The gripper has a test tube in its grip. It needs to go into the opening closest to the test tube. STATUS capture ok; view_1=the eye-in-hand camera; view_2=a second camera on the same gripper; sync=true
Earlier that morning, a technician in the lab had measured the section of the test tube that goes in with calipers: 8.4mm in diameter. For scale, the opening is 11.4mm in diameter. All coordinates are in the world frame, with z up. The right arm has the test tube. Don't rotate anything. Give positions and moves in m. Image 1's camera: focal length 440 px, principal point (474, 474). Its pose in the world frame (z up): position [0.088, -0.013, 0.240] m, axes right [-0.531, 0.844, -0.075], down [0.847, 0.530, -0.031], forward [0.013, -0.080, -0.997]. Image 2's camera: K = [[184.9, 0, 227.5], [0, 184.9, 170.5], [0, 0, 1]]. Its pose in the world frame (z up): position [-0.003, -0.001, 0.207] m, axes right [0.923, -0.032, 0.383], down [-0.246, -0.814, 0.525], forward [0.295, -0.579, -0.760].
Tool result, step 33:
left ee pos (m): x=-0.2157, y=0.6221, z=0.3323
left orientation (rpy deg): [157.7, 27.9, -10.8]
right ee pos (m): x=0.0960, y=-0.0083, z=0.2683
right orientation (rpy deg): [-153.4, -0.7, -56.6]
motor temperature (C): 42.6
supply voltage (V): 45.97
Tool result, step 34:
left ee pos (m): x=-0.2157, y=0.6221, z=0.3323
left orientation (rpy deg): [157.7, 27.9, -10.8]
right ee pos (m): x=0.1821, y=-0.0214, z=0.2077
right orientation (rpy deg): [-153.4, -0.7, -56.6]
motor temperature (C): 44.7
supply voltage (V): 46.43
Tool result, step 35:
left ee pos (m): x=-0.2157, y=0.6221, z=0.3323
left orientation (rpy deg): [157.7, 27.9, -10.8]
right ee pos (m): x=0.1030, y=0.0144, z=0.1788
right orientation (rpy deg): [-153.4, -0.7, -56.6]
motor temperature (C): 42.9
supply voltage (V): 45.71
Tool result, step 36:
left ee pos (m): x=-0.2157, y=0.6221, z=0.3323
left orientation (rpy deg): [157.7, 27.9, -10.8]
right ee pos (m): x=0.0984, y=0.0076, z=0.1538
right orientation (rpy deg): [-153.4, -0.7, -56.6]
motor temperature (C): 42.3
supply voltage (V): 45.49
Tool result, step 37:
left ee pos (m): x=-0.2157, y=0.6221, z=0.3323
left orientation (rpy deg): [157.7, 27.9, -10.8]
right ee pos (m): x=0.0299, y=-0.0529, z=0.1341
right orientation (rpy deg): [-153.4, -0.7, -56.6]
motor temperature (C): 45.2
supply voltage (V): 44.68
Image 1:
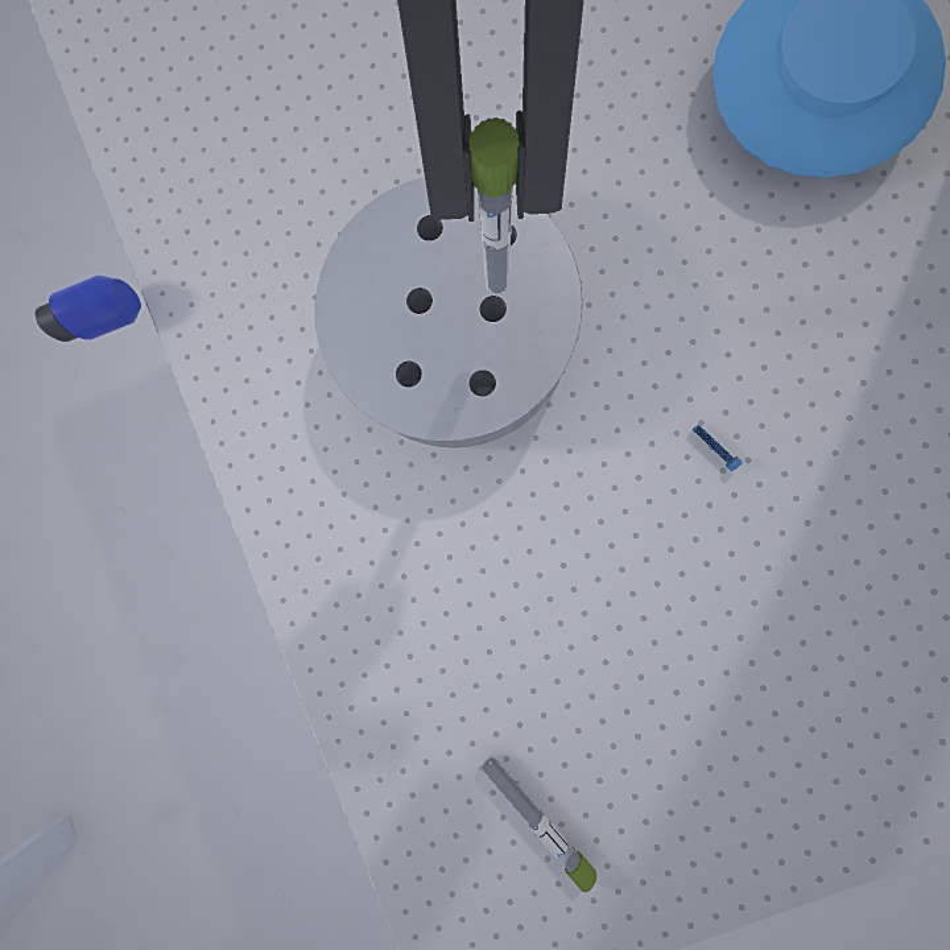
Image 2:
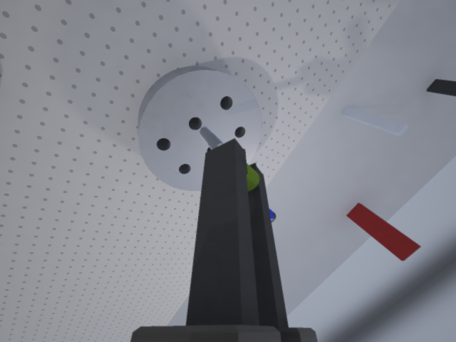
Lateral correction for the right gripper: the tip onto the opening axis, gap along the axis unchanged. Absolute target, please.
x=0.0296, y=-0.0560, z=0.1341
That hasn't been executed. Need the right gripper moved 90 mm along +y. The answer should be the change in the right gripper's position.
x=0.0000, y=0.0900, z=0.0000
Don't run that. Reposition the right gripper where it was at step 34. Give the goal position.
x=0.1821, y=-0.0214, z=0.2077
